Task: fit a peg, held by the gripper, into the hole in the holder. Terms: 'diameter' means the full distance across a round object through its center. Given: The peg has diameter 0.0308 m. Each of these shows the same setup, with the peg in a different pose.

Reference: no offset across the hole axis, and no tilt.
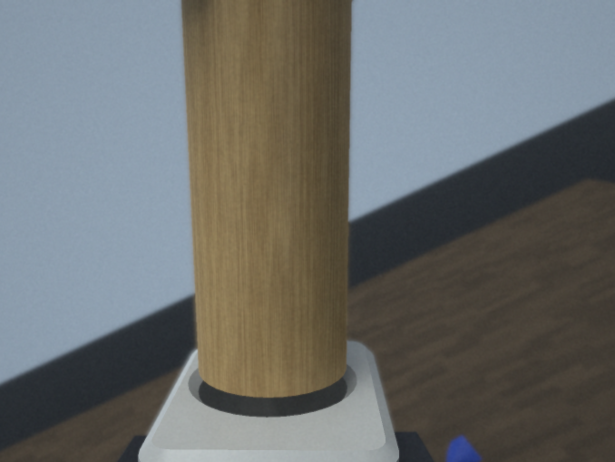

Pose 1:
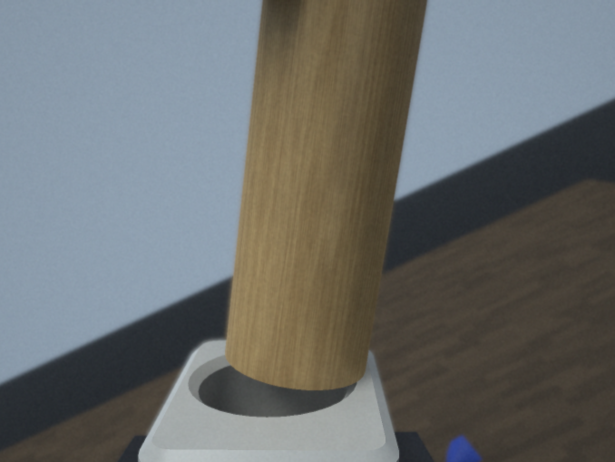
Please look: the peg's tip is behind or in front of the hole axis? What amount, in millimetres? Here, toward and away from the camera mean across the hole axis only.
5.0 mm behind
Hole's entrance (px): (273, 377)
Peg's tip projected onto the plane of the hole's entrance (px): (295, 367)

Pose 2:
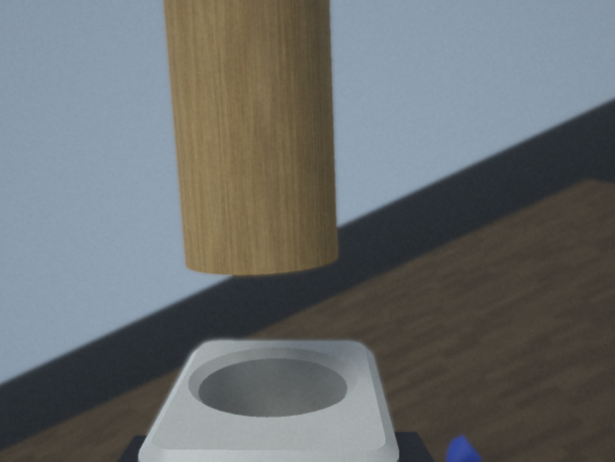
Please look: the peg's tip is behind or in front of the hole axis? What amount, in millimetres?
1.7 mm behind
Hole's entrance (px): (273, 377)
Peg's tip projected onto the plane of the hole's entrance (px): (264, 374)

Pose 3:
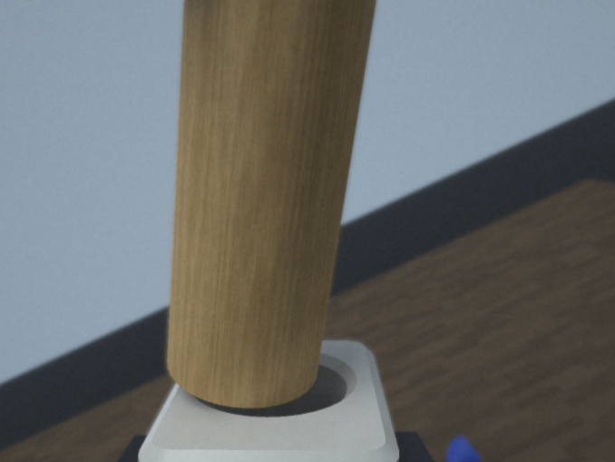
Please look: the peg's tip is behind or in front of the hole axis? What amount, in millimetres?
1.1 mm in front
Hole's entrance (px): (273, 377)
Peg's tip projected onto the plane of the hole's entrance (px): (243, 380)

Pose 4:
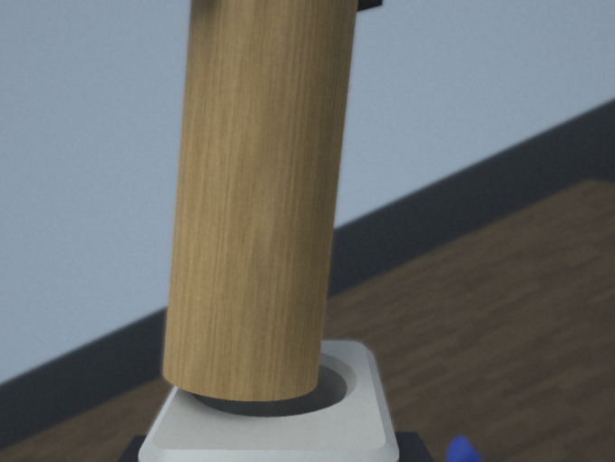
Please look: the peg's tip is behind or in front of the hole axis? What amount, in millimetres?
4.7 mm in front
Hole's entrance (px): (273, 377)
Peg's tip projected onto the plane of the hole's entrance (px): (241, 388)

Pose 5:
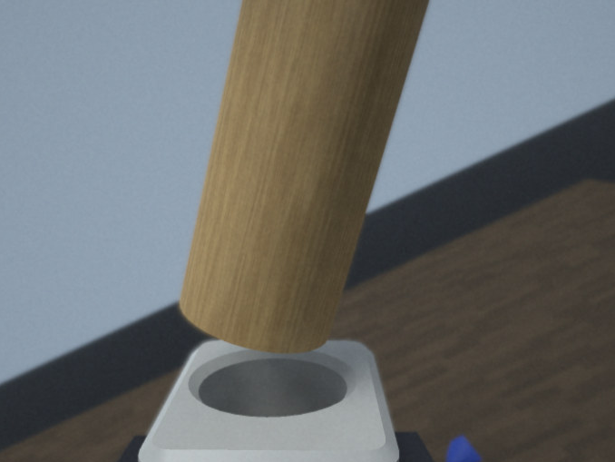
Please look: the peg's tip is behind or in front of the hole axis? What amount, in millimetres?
1.5 mm in front
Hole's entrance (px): (273, 377)
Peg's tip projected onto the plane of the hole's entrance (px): (257, 381)

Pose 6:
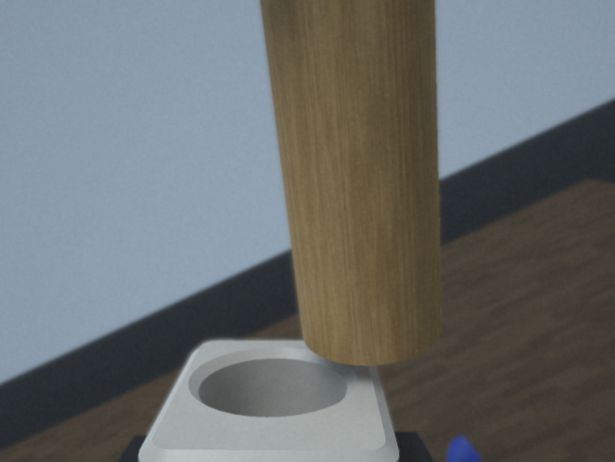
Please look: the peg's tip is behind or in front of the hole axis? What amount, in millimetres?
10.0 mm behind
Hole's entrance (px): (273, 377)
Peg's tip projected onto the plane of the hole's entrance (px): (370, 360)

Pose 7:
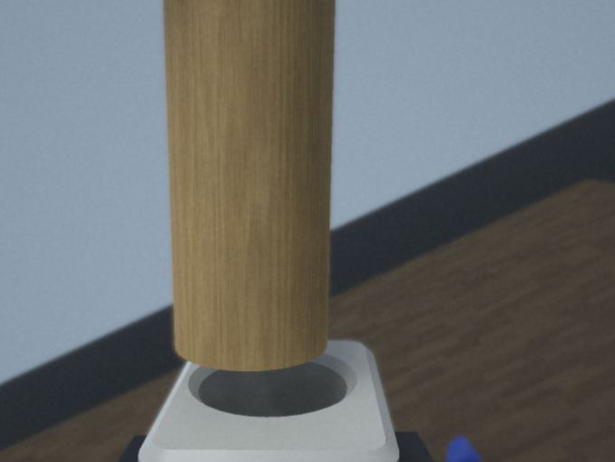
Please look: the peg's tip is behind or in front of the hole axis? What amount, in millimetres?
1.6 mm in front
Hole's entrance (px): (273, 377)
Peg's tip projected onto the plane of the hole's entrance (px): (252, 381)
